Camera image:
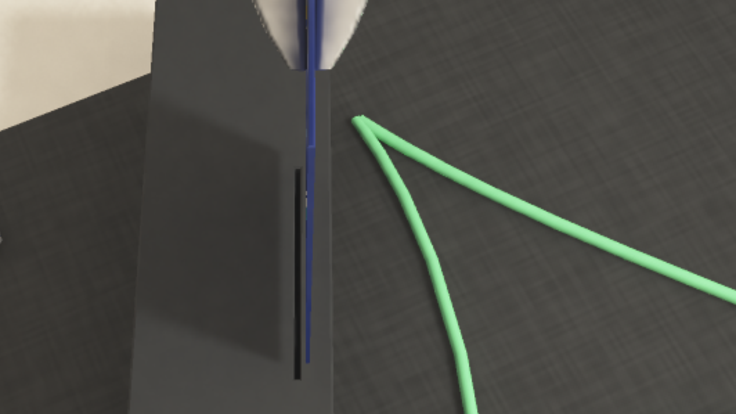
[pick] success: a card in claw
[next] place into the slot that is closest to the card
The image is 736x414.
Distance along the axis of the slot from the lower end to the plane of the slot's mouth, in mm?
6.5 mm
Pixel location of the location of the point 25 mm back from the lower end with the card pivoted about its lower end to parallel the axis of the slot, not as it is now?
[306, 196]
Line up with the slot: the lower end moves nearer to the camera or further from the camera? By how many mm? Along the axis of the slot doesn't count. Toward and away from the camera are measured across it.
1.4 mm nearer
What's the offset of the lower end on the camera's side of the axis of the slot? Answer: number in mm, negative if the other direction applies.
-1.4
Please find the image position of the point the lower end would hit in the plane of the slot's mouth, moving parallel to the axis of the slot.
[307, 263]
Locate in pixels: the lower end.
[307, 251]
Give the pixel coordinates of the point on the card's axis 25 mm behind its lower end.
[308, 197]
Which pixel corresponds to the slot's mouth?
[297, 268]
